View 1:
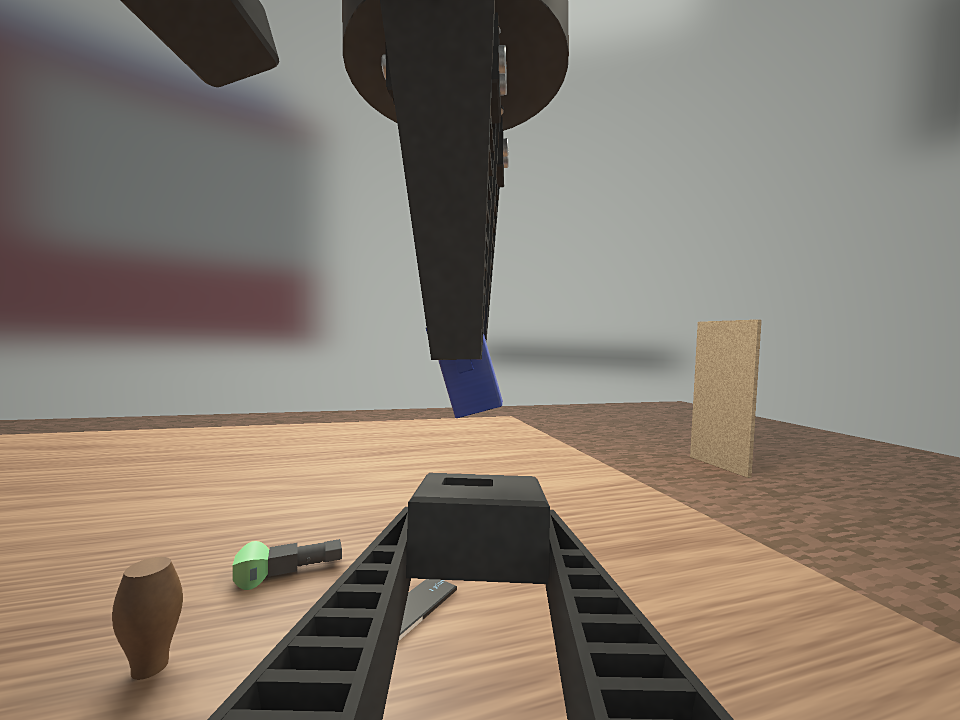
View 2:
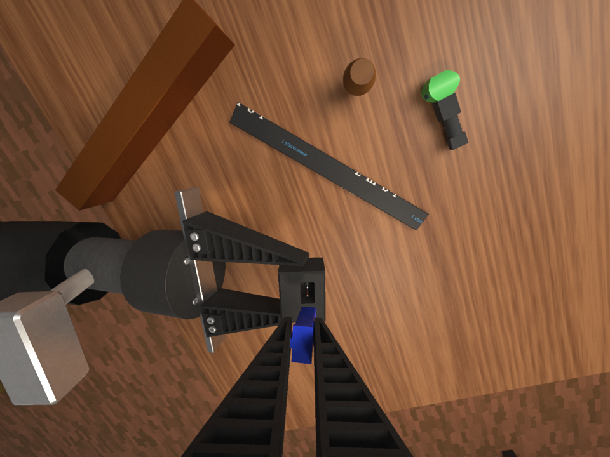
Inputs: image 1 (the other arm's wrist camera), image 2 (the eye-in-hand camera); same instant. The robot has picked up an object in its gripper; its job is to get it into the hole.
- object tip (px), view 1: (479, 410)
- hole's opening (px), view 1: (468, 481)
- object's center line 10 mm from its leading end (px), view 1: (470, 379)
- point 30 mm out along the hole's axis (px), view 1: (470, 384)
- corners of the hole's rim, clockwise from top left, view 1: (444, 477), (493, 479), (493, 486), (441, 484)
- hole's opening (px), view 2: (307, 293)
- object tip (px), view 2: (308, 320)
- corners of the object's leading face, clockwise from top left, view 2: (301, 306), (316, 307), (315, 334), (300, 332)
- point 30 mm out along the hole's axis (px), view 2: (308, 325)
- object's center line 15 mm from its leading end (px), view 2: (305, 331)
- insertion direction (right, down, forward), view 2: [-0.01, -0.32, 0.95]
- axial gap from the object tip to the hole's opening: 0.022 m
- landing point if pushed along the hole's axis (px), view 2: (307, 297)
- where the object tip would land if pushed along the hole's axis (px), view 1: (477, 482)
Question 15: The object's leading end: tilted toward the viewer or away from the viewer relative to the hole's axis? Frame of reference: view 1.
away
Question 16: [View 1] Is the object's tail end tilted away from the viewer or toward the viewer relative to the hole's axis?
toward
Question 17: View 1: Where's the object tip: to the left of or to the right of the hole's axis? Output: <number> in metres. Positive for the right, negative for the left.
0.003
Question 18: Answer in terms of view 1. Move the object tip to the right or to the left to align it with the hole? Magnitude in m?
left, 0.003 m
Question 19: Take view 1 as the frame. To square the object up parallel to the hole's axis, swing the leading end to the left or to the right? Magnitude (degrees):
left, 18 degrees
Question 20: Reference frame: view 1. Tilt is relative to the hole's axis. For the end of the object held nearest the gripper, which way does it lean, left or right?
left
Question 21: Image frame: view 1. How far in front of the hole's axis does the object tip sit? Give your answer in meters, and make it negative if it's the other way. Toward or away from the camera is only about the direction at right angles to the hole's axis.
0.000
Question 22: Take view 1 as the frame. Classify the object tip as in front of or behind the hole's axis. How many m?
0.000 m
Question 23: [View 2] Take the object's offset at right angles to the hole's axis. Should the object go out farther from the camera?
No
